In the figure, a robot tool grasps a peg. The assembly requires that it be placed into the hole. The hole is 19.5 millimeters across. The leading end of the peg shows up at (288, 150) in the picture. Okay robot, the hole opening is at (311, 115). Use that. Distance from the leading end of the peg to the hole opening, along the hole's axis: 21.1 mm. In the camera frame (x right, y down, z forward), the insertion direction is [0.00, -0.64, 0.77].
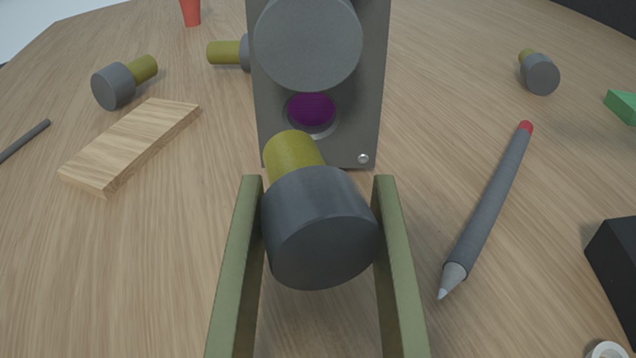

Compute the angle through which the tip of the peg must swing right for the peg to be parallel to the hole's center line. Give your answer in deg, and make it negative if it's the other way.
15
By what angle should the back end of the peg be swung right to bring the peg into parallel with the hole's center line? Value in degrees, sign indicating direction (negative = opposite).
-15
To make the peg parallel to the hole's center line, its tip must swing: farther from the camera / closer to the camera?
closer
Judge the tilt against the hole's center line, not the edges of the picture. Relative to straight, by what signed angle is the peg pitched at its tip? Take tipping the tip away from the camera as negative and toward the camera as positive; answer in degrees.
-2°
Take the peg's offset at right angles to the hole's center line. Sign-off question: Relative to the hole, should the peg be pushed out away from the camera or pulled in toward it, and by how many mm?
In toward the camera, 2.3 mm
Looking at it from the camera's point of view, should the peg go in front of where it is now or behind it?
front
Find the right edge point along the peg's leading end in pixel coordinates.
(310, 148)
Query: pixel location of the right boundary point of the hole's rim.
(336, 117)
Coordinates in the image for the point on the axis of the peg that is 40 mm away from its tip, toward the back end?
(320, 236)
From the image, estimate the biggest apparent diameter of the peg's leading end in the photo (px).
45 px
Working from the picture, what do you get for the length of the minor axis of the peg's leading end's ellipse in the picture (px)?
36 px
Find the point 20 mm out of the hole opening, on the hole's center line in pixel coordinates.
(310, 144)
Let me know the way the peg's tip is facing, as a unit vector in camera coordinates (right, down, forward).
[-0.27, -0.61, 0.74]
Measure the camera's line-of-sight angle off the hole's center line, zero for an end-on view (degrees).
30°
